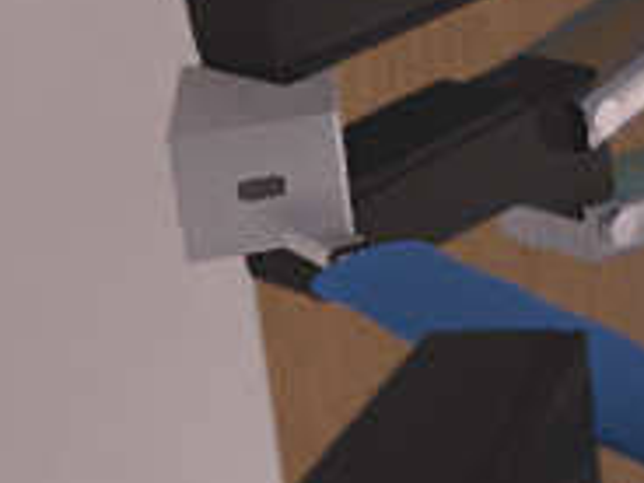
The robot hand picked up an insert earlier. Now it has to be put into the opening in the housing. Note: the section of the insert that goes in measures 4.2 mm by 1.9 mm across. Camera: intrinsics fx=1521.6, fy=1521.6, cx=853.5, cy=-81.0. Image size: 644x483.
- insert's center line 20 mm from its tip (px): [444, 302]
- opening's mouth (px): [262, 189]
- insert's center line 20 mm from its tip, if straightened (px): [307, 337]
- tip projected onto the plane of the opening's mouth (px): [302, 181]
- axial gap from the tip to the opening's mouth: 12.5 mm
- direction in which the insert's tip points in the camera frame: [-0.77, -0.15, 0.62]
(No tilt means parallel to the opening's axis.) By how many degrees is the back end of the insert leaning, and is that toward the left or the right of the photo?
31°, toward the right.
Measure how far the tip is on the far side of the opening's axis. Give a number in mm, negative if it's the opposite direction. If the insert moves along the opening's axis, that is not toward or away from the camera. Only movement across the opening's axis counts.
-0.5
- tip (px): [304, 233]
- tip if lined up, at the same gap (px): [260, 242]
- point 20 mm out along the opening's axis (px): [259, 278]
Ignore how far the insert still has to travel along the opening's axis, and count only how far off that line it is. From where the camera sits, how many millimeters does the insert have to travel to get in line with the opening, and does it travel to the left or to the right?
3.6 mm, to the left
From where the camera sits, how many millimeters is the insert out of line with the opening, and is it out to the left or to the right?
3.6 mm, to the right
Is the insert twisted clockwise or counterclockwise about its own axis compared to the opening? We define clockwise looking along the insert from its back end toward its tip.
clockwise
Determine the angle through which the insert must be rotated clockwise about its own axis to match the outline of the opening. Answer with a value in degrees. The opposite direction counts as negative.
-8
